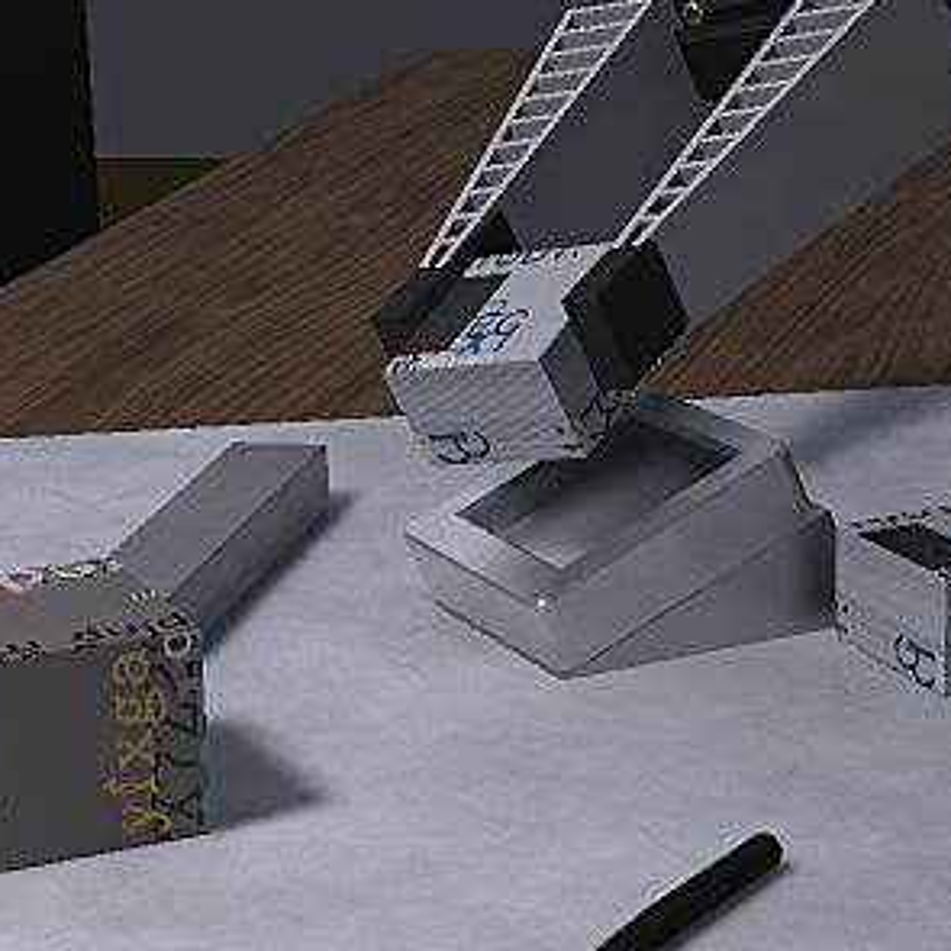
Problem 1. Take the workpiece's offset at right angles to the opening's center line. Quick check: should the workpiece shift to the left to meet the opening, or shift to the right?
It should shift to the right.
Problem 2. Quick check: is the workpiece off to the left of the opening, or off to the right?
It's off to the left.
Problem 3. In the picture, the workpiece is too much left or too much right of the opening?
Too much left
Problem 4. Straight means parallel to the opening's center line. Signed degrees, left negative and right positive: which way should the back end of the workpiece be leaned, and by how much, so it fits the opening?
+2.7°
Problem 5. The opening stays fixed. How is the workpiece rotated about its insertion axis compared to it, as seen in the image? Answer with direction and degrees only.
counterclockwise 27.8 degrees
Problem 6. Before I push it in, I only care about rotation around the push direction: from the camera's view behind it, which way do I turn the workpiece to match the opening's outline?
Clockwise
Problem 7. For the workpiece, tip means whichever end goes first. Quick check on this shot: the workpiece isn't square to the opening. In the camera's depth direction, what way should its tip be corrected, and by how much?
Toward the camera, 2.4°
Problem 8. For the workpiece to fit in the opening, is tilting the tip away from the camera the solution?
No
